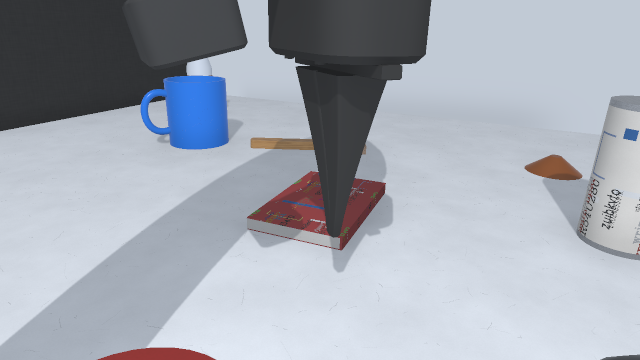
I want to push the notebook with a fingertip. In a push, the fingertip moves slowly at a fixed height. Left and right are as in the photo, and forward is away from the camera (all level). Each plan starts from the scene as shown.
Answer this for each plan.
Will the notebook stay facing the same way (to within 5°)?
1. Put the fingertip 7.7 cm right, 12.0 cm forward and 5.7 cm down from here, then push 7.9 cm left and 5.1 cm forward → Yes.
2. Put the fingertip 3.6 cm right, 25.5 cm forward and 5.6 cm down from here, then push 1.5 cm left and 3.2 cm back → Yes.
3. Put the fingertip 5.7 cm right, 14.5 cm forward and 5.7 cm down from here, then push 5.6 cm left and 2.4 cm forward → Yes.
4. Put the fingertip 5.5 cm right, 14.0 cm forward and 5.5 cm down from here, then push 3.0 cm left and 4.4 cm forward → No.
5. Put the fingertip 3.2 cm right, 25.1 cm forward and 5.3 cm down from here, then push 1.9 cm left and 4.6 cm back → Yes.
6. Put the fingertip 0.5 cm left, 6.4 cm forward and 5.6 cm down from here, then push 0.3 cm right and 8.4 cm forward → Yes.
